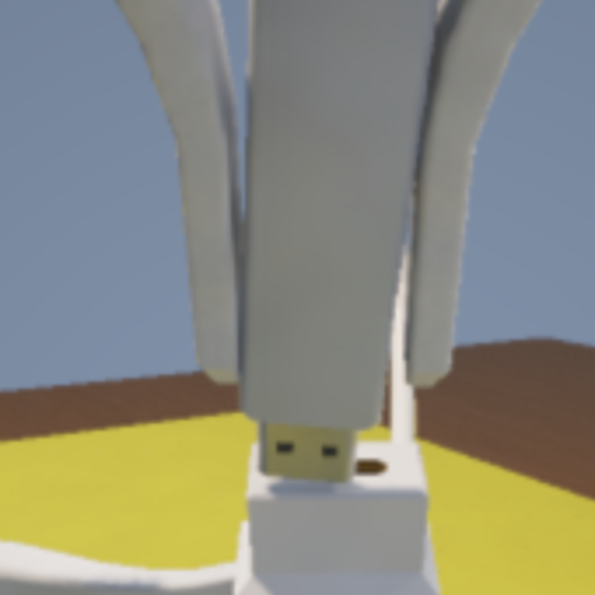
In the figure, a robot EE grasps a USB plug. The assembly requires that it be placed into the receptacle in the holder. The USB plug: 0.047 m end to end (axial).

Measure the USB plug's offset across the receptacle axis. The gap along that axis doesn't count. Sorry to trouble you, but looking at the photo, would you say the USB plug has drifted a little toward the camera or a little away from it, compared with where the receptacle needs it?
toward
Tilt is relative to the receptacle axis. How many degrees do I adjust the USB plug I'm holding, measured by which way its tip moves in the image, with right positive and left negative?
4°
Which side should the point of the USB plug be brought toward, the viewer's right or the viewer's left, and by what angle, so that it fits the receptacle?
The viewer's right, 4°
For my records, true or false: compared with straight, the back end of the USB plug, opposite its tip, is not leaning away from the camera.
True
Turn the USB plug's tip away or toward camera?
toward
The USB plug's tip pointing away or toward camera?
away
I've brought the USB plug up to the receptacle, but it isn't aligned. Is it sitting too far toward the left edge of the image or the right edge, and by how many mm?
The left edge, 2.7 mm
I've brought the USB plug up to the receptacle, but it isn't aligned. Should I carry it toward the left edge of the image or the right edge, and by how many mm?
The right edge, 2.7 mm
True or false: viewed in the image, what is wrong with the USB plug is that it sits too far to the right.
False
